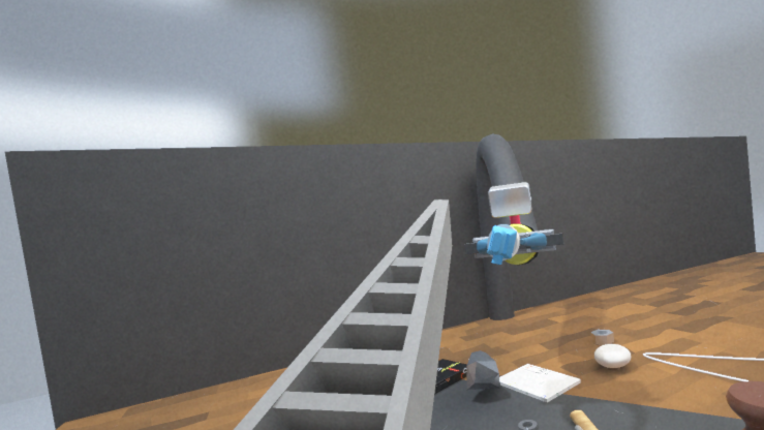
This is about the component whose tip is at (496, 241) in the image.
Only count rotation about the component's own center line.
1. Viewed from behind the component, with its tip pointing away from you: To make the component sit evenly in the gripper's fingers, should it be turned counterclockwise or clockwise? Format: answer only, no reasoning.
clockwise

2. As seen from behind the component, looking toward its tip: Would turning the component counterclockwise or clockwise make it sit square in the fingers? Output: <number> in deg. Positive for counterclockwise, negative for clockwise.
-19

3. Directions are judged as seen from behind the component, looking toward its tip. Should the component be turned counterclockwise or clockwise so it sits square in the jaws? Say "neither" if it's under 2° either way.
clockwise
